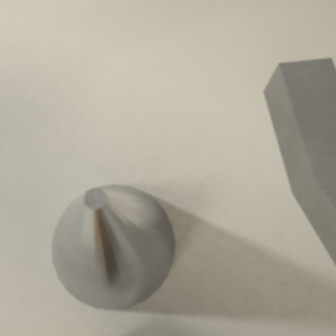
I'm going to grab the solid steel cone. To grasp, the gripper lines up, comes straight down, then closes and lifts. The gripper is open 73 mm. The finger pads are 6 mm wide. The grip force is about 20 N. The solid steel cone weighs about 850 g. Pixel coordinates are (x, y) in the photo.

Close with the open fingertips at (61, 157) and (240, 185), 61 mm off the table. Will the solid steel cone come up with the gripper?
No.
